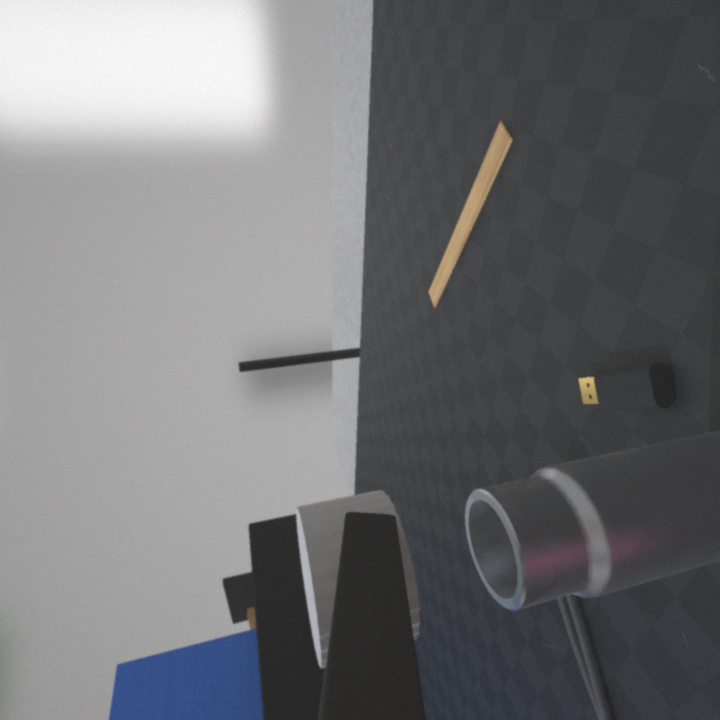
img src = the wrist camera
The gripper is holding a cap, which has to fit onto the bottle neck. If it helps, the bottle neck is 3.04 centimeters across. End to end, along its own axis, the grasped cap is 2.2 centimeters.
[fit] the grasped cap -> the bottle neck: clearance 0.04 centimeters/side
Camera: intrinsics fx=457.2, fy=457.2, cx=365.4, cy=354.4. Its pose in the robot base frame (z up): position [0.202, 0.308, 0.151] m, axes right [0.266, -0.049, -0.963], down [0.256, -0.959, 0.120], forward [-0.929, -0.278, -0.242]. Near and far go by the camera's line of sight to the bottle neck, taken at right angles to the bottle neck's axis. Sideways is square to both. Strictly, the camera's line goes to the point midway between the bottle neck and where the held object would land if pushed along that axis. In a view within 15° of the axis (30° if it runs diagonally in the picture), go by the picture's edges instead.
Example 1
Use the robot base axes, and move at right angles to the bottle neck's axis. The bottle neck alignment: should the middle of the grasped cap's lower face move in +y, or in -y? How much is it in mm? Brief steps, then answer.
Move down in the image ≈ 2.2 mm, along [0.67, -0.74, 0.00]
Move away from the camera ≈ 0.9 mm, along [-0.74, -0.67, 0.00]
y: 2.2 × -0.74 + 0.9 × -0.67 = -2.2 mm
Answer: -y, 2.2 mm
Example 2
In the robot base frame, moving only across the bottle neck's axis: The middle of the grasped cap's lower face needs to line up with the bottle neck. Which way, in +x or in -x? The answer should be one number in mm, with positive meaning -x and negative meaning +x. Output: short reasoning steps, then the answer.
Move down in the image ≈ 2.2 mm, along [0.67, -0.74, 0.00]
Move away from the camera ≈ 0.9 mm, along [-0.74, -0.67, 0.00]
x: 2.2 × 0.67 + 0.9 × -0.74 = 0.8 mm
Answer: -0.8
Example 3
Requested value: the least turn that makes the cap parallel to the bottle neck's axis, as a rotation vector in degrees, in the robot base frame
[0, 0, 0]
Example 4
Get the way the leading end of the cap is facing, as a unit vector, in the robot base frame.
[0.00, 0.00, -1.00]
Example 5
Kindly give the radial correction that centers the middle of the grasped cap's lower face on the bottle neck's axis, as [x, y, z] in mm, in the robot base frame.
[0.8, -2.3, 0.0]
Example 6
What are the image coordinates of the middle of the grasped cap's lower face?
(393, 561)
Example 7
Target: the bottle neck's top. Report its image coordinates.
(490, 547)
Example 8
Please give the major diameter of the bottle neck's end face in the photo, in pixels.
122 px
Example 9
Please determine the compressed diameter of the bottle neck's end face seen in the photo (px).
45 px
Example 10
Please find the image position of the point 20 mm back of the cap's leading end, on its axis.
(315, 580)
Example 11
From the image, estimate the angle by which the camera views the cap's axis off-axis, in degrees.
77°
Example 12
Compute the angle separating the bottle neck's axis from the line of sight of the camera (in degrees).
66°
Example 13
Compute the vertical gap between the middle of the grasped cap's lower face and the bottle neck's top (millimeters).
26.9 mm
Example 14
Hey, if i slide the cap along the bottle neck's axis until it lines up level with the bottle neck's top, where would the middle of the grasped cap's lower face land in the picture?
(489, 538)
